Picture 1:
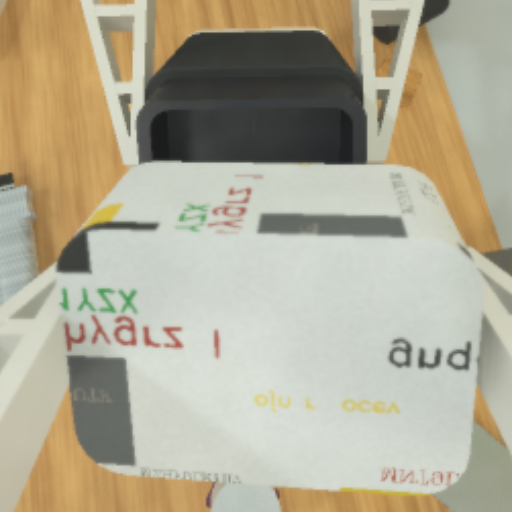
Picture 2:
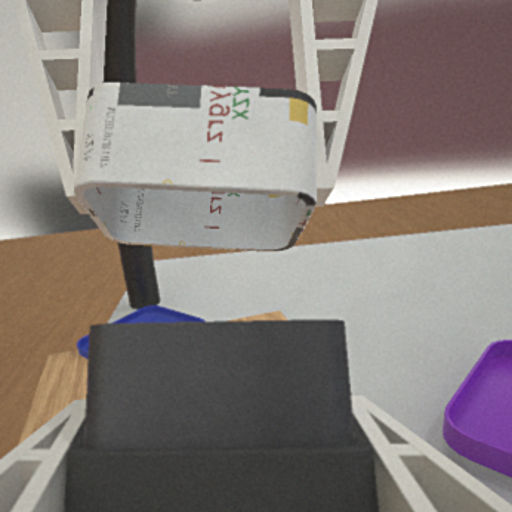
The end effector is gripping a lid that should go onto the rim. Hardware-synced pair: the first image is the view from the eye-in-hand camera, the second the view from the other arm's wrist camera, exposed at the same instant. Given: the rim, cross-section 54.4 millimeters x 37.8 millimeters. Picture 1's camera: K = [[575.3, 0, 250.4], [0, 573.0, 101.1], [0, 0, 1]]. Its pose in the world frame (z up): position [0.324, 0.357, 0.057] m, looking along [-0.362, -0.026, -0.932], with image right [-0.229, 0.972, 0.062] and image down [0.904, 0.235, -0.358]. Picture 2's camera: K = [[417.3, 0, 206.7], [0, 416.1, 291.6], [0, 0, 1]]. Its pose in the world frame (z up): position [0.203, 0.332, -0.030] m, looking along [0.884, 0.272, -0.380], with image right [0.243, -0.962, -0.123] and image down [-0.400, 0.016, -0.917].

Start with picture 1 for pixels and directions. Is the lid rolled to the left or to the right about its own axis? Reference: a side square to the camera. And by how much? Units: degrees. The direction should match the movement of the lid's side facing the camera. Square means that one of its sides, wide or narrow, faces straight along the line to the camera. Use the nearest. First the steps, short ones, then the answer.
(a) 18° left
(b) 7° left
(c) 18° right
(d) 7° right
Across its leading end, its midline runs from [122, 263] to [436, 274]
Square to the camera, that would run from [121, 247] to [434, 291]
So it's rolled about 7° to the left
Final answer: b

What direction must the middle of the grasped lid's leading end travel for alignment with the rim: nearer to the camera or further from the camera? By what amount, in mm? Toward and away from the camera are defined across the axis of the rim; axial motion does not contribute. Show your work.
Picture 1: leading end at [274, 268], rim at [252, 175]
Picture 2: leading end at [196, 223], rim at [216, 333]
Let g be the gap along the axis, d the offset away from picture 1's camera, and s the offset to the right in picture 1
s ≈ 5.1 mm
In picture 1 it looks 17.4 mm out along the axis: 0.37 g + 0.93 d - 0.05 s = 17.4
In picture 2 it looks 30.7 mm out along the axis: 0.99 g - 0.13 d = 30.7
Solving: g = 31.8 mm, d = 6.3 mm
Final answer: 6.3 mm nearer

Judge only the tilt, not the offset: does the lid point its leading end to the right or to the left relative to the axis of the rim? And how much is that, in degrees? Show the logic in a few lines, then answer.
Leading end at [274, 268]
20 mm back along its center line: [266, 337]
If it were straight, that would be at [276, 337]
The difference has a component of 10.1 px to the left
At about 6.41 px/mm, that's 10.1 / 6.41 = 1.6 mm
Its tail end leans asin(1.6 / 20) = 5° that way, so its leading end points to the right
Final answer: 5° right

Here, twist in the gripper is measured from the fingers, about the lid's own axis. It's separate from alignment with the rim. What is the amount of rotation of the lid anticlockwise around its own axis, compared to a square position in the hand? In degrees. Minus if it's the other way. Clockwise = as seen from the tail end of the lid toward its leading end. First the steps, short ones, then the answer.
Across its leading end, its midline runs from [122, 263] to [436, 274]
Square in the fingers, that would run from [122, 263] to [436, 274]
So it's rolled about 0°
Final answer: 0
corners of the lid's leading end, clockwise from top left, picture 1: [112, 160], [443, 165], [430, 372], [130, 357]
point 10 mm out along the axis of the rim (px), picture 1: [251, 191]
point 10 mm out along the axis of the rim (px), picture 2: [215, 293]
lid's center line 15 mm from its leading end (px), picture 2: [200, 174]
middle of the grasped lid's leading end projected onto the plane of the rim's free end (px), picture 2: [197, 336]
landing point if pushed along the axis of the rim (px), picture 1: [272, 199]
